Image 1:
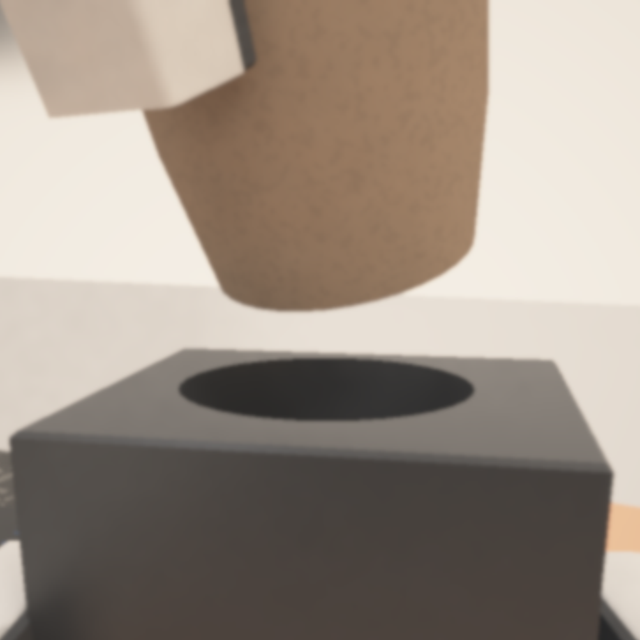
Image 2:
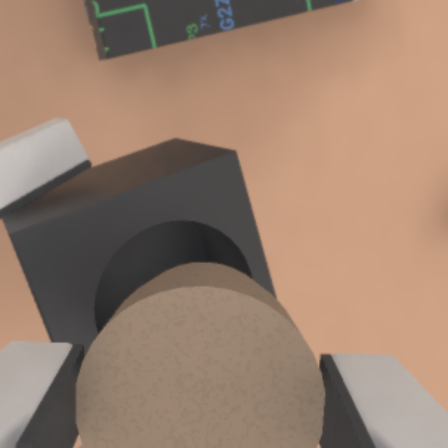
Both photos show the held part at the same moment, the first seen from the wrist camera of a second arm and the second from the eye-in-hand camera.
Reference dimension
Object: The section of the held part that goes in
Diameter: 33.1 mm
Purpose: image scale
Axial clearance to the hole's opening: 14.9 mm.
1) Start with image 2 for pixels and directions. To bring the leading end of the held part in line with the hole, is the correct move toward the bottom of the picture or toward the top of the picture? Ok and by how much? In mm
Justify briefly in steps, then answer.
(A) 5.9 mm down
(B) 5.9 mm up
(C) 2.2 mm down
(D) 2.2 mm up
Leading end at x=202, y=337, hole at x=177, y=302
Gap along the axis ≈ 14.9 mm
Pushed straight in, it lands at x=177, y=313
Its miss has a component of 10.3 px toward the bottom of the picture
Scale that way ≈ 4.75 px/mm
Offset = 10.3 / 4.75 = 2.2 mm
Final answer: D

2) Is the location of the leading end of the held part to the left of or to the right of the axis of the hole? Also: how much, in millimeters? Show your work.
Leading end at x=202, y=337, hole at x=177, y=302
Gap along the axis ≈ 14.9 mm
Pushed straight in, it lands at x=177, y=313
Its miss has a component of 0.1 px to the left
Scale that way ≈ 4.75 px/mm
Offset = 0.1 / 4.75 = 0.0 mm
Final answer: 0.0 mm

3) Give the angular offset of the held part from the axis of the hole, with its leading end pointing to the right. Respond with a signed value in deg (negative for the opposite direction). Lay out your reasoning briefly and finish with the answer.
Leading end at x=202, y=337
20 mm back along its center line: x=201, y=381
If it were straight, that would be at x=247, y=381
The difference has a component of 43.5 px to the left
At about 6.11 px/mm, that's 43.5 / 6.11 = 7.1 mm
Its tail end leans asin(7.1 / 20) = 21° that way, so its leading end points to the right
Final answer: 21
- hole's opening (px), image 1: x=325, y=383
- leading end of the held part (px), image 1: x=343, y=252
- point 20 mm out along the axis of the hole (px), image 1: x=326, y=204
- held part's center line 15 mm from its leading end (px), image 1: x=318, y=111
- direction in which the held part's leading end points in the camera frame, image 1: [0.19, 0.82, 0.53]
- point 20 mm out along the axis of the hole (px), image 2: x=212, y=335
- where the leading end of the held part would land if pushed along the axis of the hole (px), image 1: x=342, y=385

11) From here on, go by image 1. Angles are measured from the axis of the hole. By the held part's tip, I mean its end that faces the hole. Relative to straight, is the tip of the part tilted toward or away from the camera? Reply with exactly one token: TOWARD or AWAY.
AWAY
